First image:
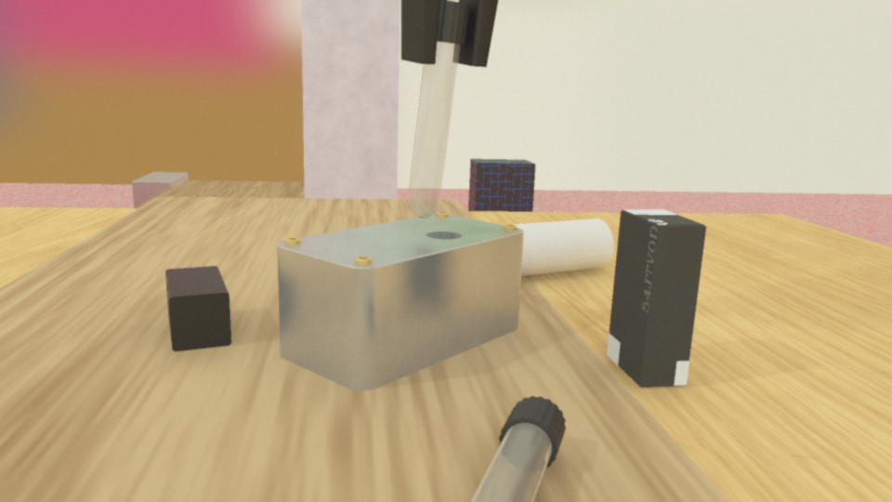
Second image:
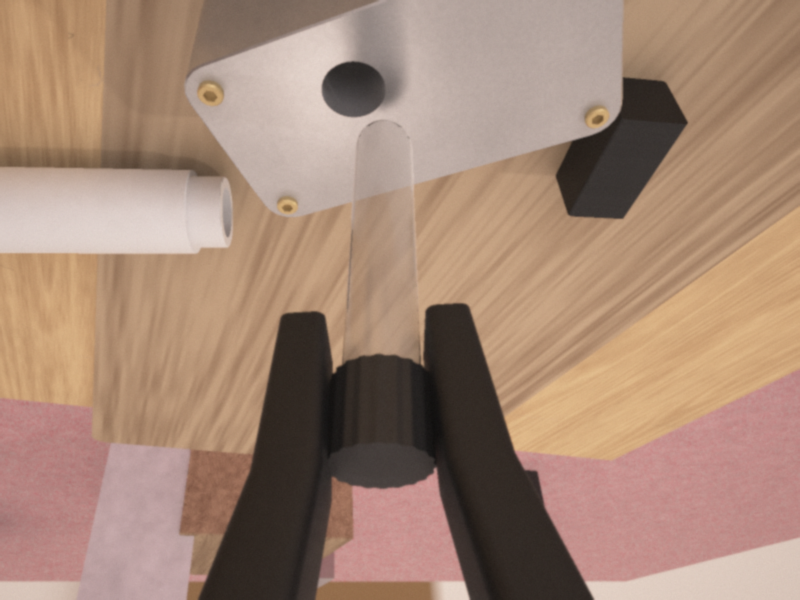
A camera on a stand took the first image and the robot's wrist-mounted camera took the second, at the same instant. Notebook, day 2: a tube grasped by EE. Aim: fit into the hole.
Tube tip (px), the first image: (421, 217)
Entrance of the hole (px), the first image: (443, 235)
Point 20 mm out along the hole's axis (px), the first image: (445, 177)
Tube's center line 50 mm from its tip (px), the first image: (439, 69)
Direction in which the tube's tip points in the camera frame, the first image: [-0.13, 0.95, 0.28]
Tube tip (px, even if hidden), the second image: (384, 132)
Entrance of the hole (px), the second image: (353, 90)
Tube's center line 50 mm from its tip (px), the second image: (381, 331)
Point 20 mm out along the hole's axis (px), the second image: (356, 159)
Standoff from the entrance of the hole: 5.6 mm
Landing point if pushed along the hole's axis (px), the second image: (382, 115)
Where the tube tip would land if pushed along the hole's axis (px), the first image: (421, 233)
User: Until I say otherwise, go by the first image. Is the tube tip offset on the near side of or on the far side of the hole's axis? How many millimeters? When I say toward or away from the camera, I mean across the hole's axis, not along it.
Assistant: Far side, 2.4 mm
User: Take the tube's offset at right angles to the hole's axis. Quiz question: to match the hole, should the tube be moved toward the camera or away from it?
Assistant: Toward it
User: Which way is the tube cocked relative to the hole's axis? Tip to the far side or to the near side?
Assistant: Far side
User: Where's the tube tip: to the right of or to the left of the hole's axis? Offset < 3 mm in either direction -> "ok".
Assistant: Left
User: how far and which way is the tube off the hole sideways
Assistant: 8.0 mm left
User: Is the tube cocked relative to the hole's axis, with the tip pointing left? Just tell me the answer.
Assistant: Yes
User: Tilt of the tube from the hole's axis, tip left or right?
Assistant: Left
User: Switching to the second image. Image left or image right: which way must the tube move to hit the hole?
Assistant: Image left
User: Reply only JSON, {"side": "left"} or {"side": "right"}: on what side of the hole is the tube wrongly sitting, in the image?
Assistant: {"side": "right"}
